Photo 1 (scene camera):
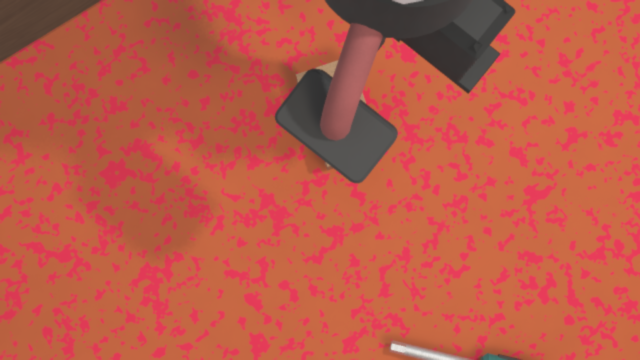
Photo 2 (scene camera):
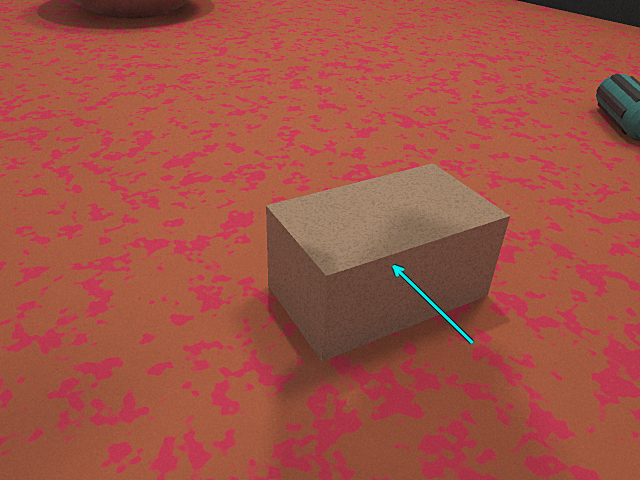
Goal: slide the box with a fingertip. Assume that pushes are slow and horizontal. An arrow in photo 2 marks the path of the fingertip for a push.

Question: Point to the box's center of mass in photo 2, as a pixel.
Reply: (382, 252)
